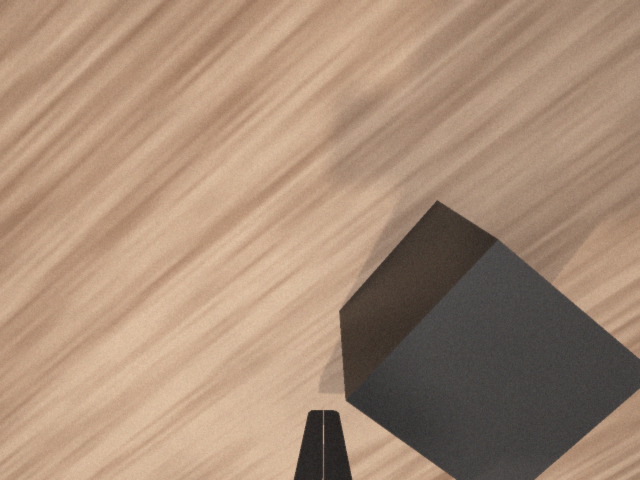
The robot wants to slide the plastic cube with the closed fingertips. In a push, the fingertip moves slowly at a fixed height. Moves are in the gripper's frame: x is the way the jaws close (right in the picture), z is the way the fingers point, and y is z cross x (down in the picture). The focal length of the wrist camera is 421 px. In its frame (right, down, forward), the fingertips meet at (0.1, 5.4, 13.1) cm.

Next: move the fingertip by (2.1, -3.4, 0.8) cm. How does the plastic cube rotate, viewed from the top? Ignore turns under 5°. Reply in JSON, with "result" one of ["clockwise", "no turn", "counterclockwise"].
{"result": "clockwise"}

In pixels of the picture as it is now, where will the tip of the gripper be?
(395, 310)

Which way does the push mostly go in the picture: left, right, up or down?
up

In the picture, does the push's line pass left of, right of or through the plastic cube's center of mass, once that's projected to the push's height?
Left of it

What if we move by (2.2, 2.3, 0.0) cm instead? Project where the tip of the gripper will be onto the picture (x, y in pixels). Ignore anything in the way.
(389, 464)
